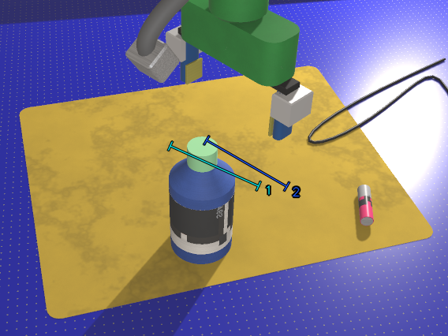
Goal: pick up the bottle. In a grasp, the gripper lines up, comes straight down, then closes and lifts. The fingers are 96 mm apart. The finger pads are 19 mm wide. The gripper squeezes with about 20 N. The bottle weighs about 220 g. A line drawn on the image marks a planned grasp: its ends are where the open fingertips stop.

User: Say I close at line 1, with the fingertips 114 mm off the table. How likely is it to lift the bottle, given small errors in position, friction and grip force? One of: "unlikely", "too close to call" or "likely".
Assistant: likely
